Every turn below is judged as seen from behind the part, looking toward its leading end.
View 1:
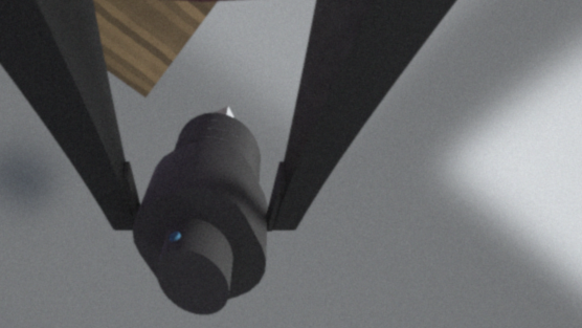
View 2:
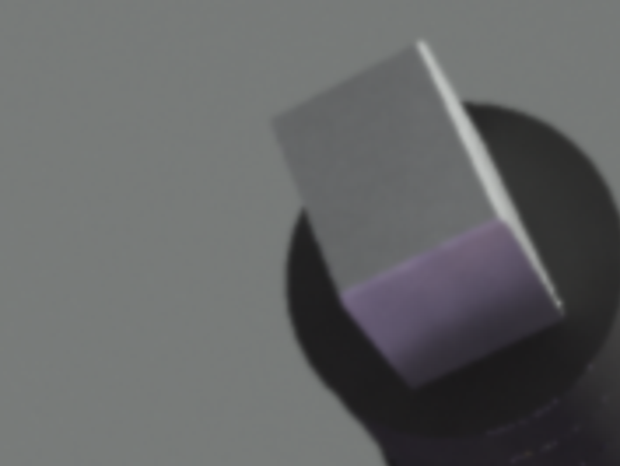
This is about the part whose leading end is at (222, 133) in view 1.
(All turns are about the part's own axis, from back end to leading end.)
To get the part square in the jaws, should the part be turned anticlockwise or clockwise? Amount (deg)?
27 degrees clockwise
